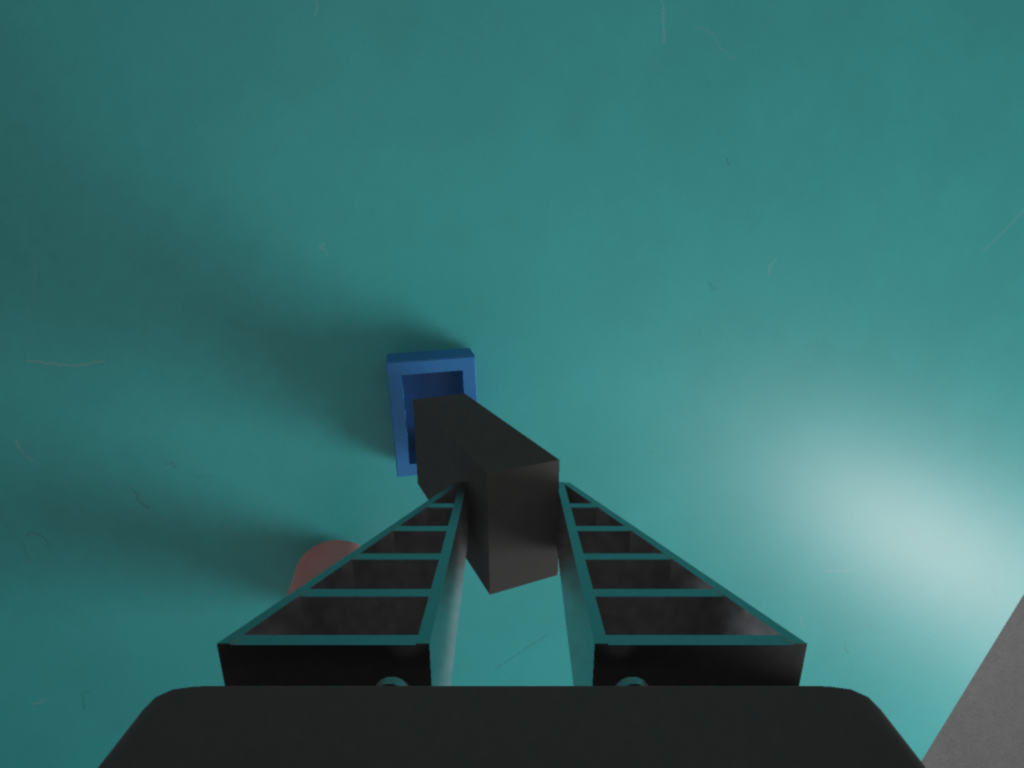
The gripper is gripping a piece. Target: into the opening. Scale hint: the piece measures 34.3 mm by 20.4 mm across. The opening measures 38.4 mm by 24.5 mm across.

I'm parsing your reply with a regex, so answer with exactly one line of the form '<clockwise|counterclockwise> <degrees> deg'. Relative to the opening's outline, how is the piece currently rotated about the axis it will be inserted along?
clockwise 2 deg

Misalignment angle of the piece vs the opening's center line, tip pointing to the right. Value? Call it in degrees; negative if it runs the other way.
-13

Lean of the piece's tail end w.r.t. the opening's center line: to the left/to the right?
right

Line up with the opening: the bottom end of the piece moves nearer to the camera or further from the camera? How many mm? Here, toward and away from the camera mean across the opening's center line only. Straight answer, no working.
nearer, 5 mm

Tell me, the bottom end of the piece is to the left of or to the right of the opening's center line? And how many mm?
0 mm

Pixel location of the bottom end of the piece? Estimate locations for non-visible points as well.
[441, 438]

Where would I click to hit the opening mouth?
[435, 417]

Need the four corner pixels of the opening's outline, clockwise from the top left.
[401, 375], [462, 370], [467, 457], [409, 464]

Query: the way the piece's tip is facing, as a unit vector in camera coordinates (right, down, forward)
[-0.41, -0.22, 0.88]

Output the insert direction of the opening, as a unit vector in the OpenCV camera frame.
[-0.20, -0.25, 0.95]

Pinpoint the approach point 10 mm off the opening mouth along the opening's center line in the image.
[437, 426]

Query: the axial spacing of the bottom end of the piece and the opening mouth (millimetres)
12 mm

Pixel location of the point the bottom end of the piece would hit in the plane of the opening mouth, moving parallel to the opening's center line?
[438, 428]

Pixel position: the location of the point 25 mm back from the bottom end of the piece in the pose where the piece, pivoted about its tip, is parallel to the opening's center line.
[446, 464]
